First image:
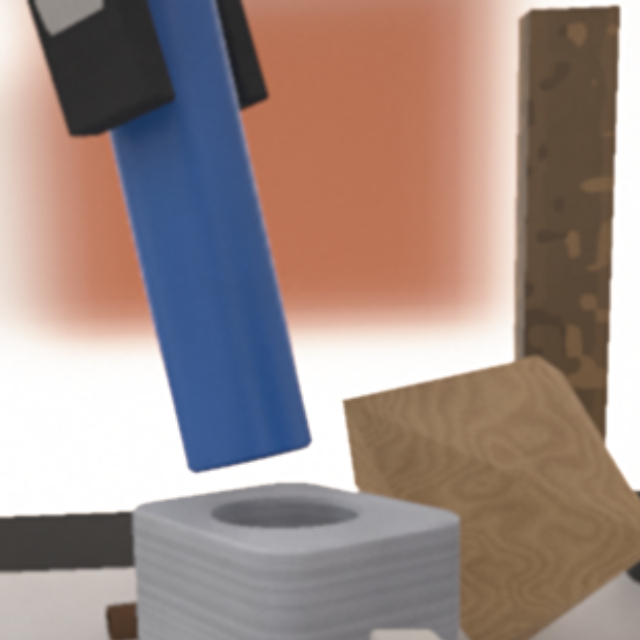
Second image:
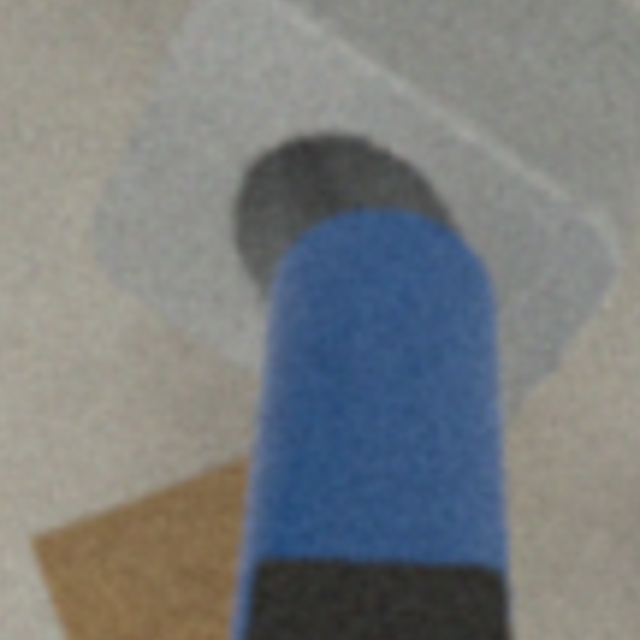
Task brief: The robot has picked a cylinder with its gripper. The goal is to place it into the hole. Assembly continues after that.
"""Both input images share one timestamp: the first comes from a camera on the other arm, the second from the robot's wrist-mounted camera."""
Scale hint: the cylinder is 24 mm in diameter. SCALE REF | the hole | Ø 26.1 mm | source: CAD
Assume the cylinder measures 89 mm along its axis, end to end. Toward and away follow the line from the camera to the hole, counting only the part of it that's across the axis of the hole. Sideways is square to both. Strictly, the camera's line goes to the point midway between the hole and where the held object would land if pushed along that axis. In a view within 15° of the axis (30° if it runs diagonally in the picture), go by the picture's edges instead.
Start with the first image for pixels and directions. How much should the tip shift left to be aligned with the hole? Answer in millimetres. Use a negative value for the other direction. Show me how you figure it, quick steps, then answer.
Tip at (251, 461), hole at (286, 511)
Gap along the axis ≈ 8.9 mm
Pushed straight in, it lands at (252, 508)
Its miss has a component of 33.7 px left
Scale that way ≈ 5.44 px/mm
Offset = 33.7 / 5.44 = 6.2 mm
So: -6.2

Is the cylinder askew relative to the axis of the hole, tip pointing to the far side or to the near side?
near side

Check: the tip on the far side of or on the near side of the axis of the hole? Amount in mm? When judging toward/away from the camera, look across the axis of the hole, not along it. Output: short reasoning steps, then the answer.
The first image: tip at (251, 461), hole at (286, 511)
The second image: tip at (384, 304), hole at (342, 249)
Let g be the gap along the axis, d the offset away from the first image's camera, and s the offset to the right in the first image
s ≈ -6.2 mm
In the first image it looks 9.4 mm out along the axis: 0.98 g + 0.21 d = 9.4
In the second image it looks 6.5 mm across the axis (right is positive): 0.78 d - 0.62 s = 6.5
Solving: g = 8.9 mm, d = 3.4 mm
So: 3.4 mm to the far side
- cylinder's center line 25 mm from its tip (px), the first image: (221, 329)
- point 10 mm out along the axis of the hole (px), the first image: (285, 457)
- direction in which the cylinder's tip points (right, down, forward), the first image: [0.23, 0.97, 0.04]
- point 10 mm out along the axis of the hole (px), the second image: (317, 297)
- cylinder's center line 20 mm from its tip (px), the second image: (380, 421)
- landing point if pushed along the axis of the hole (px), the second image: (404, 261)
